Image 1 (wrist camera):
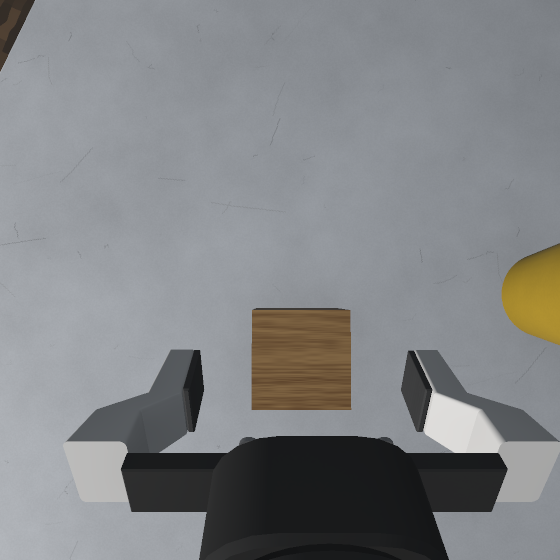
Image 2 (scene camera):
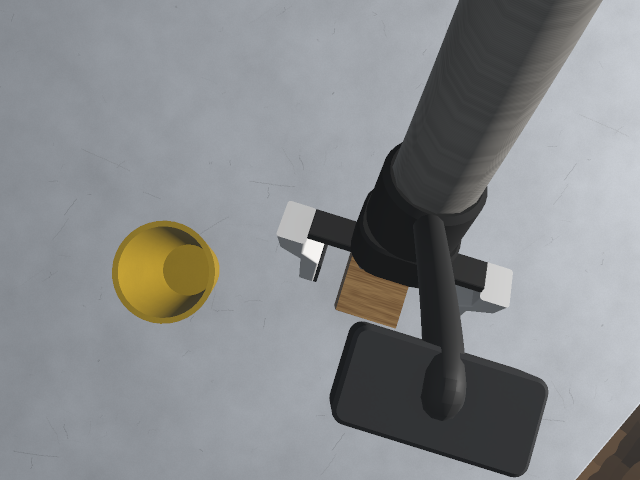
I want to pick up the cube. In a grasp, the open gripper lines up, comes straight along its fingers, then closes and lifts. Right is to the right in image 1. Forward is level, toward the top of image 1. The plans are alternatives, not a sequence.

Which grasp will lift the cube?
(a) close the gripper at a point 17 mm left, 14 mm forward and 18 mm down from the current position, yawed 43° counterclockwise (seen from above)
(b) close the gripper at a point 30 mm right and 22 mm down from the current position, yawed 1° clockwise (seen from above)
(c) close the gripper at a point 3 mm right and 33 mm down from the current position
(c)
